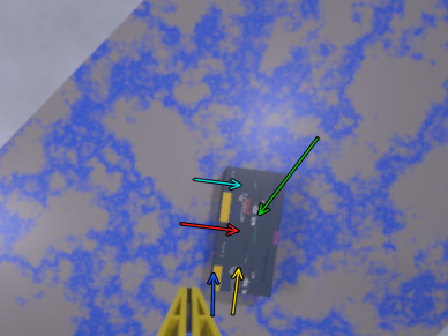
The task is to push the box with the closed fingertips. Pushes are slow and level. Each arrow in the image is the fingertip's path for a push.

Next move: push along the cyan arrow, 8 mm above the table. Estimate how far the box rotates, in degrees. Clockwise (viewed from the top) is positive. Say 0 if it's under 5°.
18
